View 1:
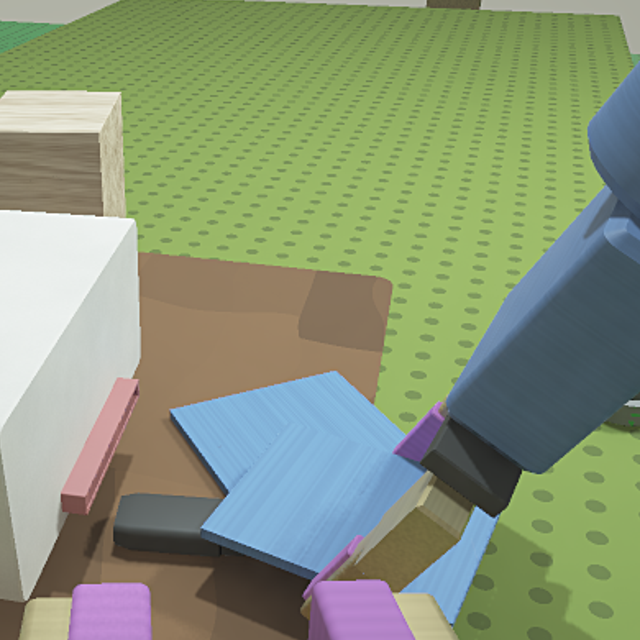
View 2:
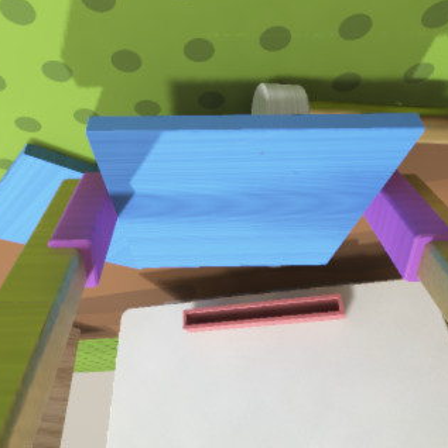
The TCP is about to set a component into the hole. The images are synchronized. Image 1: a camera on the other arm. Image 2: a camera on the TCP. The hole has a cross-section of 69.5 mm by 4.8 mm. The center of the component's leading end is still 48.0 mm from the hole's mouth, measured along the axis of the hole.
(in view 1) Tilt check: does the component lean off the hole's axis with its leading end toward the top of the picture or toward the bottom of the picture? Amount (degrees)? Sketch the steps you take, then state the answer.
Leading end at (247, 475)
50 mm back along its center line: (385, 522)
If it were straight, that would be at (393, 493)
The difference has a component of 28.9 px toward the bottom of the picture
At about 3.0 px/mm, that's 28.9 / 3.0 = 9.6 mm
Its back end leans asin(9.6 / 50) = 11° that way, so its leading end points toward the top of the picture
Answer: 11° up
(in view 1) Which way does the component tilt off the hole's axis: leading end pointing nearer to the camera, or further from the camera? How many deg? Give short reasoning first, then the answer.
If it were straight, the component would be seen about 85° from end-on
It's seen about 71° from end-on
Its back end leans 85 - 71 = 14° nearer to the camera, so its leading end points further from the camera
Answer: 14° further
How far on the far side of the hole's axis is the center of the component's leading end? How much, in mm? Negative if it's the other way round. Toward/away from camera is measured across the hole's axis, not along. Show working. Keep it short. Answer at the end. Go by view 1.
View 1: leading end at (247, 475), hole at (114, 441)
View 2: leading end at (231, 260), hole at (258, 312)
Let g be the gap along the axis, d the offset away from view 1's camera, and s the offset downward in view 1
s ≈ 6.0 mm
In view 1 it looks 47.6 mm out along the axis: 0.97 g + 0.24 d = 47.6
In view 2 it looks 18.3 mm out along the axis: 0.27 g + 0.94 d + 0.22 s = 18.3
Solving: g = 48.0 mm, d = 4.3 mm
Answer: 4.3
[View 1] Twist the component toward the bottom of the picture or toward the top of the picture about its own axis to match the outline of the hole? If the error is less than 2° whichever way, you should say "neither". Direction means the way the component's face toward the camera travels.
neither
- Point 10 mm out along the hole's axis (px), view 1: (142, 444)
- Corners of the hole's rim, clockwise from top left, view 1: (137, 384), (138, 395), (87, 508), (86, 497)
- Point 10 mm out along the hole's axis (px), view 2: (254, 306)
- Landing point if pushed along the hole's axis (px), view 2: (258, 294)
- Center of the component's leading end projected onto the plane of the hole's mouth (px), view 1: (115, 458)
